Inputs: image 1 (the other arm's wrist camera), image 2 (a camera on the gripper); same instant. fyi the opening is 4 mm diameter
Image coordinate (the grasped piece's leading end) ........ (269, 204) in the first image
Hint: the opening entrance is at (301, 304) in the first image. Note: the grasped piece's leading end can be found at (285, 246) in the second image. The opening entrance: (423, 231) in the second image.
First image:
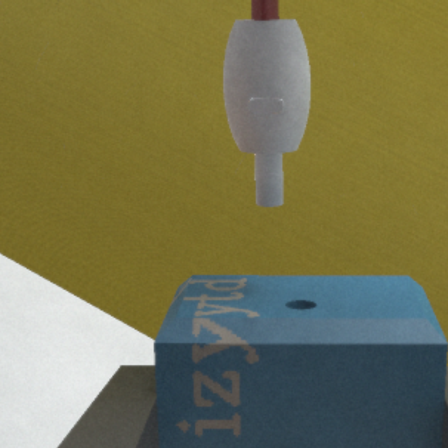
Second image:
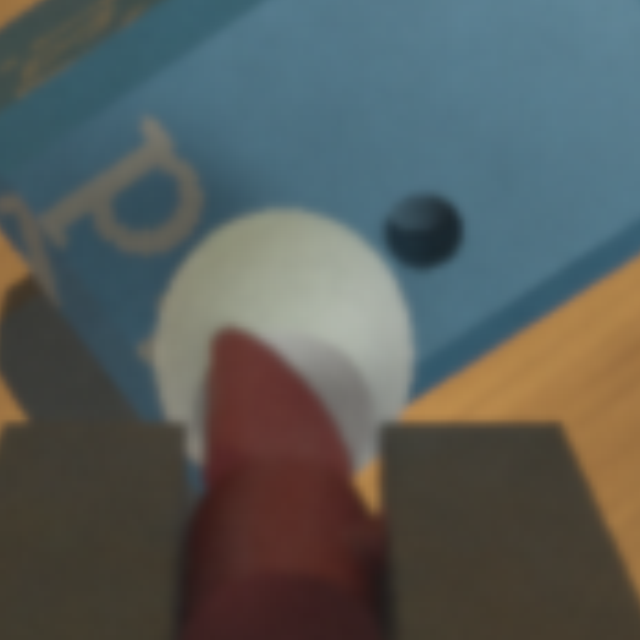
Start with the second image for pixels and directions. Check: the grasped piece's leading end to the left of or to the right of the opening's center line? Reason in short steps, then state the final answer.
Tip at (285, 246), opening at (423, 231)
Gap along the axis ≈ 11.7 mm
Pushed straight in, it lands at (284, 179)
Its miss has a component of 134.4 px left
Scale that way ≈ 20.18 px/mm
Offset = 134.4 / 20.18 = 6.7 mm
Answer: Left
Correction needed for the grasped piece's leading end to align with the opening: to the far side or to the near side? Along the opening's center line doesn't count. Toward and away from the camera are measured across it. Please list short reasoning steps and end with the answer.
The second image: tip at (285, 246), opening at (423, 231)
The first image: tip at (269, 204), opening at (301, 304)
Let g be the gap along the axis, d the offset away from the second image's camera, and s the offset to the right in the second image
s ≈ -6.7 mm
In the second image it looks -0.2 mm out along the axis: 0.29 g + 0.96 d + 0.06 s = -0.2
In the first image it looks 13.0 mm out along the axis: 0.96 g - 0.26 d - 0.15 s = 13.0
Solving: g = 11.6 mm, d = -3.3 mm
Answer: Far side
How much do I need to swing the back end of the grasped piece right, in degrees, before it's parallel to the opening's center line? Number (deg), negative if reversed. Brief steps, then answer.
Tip at (285, 246)
30 mm back along its center line: (282, 483)
If it were straight, that would be at (287, 470)
The difference has a component of 5.6 px left
At about 26.24 px/mm, that's 5.6 / 26.24 = 0.2 mm
Its back end leans asin(0.2 / 30) = 0° that way
Answer: 0
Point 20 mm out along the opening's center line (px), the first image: (301, 145)
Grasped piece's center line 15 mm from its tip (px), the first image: (266, 84)
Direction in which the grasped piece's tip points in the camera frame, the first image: [0.01, 0.93, 0.36]
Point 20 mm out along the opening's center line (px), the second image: (441, 358)
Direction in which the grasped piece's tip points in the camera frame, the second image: [-0.02, -0.35, 0.93]
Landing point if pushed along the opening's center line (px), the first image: (270, 291)
